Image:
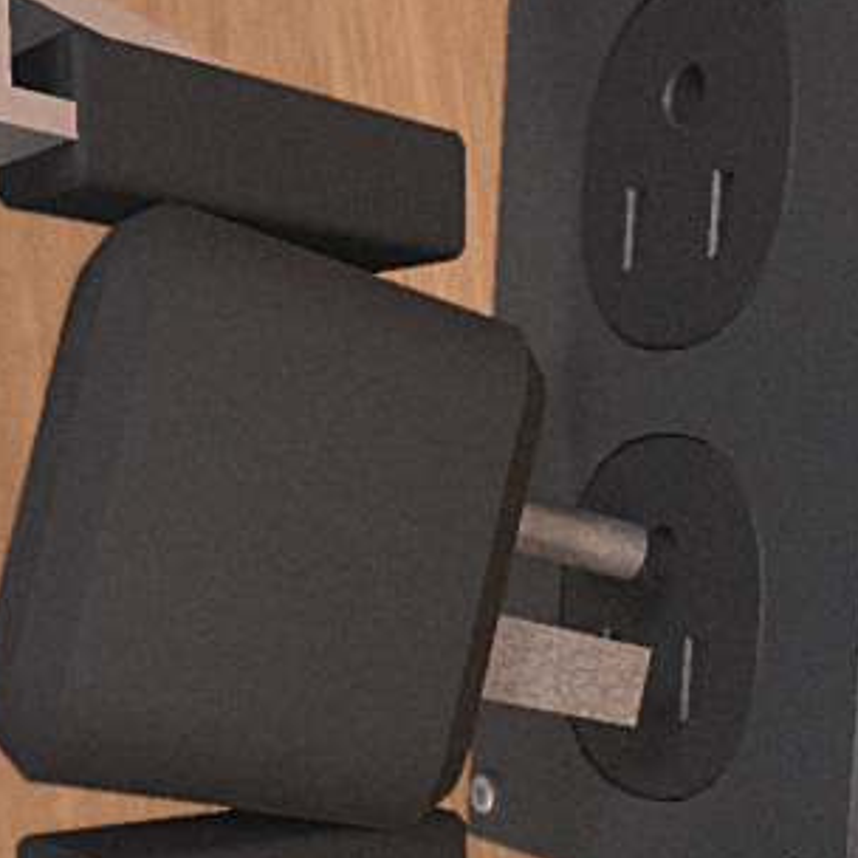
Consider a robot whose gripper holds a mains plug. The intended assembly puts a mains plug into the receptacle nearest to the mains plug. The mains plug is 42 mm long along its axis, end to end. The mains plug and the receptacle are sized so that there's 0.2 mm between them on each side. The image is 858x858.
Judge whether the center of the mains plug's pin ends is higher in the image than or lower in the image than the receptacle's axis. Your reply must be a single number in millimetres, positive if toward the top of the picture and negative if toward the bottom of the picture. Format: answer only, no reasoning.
-1
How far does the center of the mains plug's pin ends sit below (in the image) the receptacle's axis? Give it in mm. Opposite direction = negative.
1
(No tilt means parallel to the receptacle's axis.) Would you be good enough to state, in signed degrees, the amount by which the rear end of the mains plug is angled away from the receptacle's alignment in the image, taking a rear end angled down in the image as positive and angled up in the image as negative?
-11°
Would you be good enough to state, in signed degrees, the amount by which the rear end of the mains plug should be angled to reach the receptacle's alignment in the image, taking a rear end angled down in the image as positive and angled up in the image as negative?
+11°
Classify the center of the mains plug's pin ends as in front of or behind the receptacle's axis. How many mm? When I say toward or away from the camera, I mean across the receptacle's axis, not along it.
In front, 7 mm
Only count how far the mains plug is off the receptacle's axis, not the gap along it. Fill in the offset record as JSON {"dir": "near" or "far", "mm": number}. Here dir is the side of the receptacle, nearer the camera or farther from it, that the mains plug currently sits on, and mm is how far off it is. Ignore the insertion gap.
{"dir": "near", "mm": 7}
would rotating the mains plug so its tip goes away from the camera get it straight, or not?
yes
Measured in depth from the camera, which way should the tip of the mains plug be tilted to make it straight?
Away from the camera
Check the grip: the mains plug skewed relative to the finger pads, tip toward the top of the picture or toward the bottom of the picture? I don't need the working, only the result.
Down
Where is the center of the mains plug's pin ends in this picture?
(623, 622)
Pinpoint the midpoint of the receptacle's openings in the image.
(653, 617)
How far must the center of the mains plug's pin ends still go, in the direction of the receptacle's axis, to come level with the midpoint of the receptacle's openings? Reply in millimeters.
8 mm
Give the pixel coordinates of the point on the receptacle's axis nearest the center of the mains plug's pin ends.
(578, 614)
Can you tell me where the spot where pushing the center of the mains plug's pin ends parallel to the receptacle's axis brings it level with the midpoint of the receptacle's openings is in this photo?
(699, 625)
